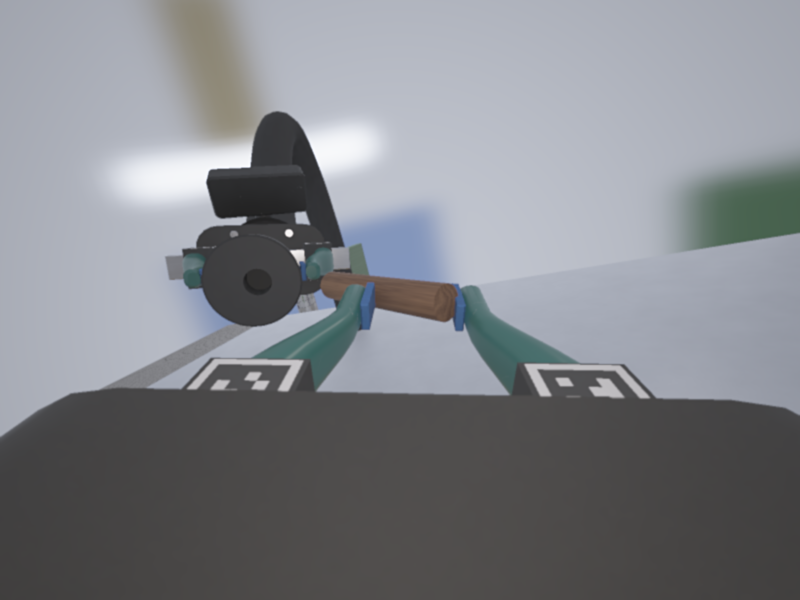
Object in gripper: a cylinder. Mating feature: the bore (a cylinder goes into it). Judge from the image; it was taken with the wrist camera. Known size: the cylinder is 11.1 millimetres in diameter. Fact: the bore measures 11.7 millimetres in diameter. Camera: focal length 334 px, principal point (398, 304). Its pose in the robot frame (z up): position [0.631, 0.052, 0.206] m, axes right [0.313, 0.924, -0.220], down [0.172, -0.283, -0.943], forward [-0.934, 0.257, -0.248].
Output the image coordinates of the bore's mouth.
(257, 282)

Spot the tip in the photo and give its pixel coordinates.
(332, 285)

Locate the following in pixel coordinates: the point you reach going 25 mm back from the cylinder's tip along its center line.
(371, 291)

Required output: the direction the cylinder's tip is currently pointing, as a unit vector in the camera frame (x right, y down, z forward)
[-0.68, -0.12, 0.72]

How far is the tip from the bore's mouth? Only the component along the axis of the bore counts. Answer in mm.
Can't tell exactly from nearly end-on: probably 16 to 33 mm. A side view would help.

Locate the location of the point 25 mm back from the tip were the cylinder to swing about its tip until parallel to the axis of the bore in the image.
(342, 296)

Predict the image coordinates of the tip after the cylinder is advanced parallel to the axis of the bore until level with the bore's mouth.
(326, 278)

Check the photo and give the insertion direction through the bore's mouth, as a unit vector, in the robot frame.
[-1.00, 0.00, 0.03]

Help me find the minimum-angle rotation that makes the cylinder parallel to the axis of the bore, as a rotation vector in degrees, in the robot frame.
[-1, -4, -24]

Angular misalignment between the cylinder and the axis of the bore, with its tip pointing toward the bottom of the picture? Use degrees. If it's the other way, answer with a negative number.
2

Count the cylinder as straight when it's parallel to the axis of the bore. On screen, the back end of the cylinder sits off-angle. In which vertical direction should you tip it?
Down

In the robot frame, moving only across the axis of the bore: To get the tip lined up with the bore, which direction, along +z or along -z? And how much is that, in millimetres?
6 mm +z

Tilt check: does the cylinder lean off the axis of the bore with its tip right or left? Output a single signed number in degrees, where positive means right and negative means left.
-24

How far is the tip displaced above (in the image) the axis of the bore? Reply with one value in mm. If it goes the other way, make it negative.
0

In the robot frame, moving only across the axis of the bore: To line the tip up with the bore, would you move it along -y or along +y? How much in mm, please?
29 mm -y

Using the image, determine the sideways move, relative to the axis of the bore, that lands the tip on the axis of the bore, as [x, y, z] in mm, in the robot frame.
[0.2, -29.0, 6.4]
